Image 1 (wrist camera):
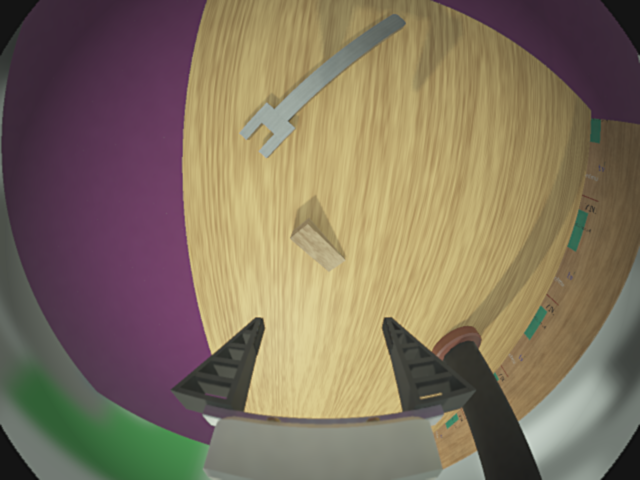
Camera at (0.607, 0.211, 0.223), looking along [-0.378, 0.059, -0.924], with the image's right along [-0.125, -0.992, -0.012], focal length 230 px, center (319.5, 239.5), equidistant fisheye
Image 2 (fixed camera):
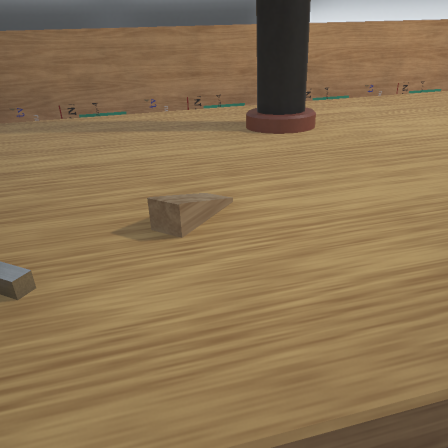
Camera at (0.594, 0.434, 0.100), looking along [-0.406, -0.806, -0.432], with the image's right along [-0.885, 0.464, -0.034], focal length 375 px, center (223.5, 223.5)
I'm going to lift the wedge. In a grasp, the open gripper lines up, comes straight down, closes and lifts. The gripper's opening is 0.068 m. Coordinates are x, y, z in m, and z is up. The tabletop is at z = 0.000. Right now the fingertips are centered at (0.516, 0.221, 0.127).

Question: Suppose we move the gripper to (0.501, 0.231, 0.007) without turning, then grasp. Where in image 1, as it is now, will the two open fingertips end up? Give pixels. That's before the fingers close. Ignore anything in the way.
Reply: (284, 256) and (348, 255)

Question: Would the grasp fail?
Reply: Yes.
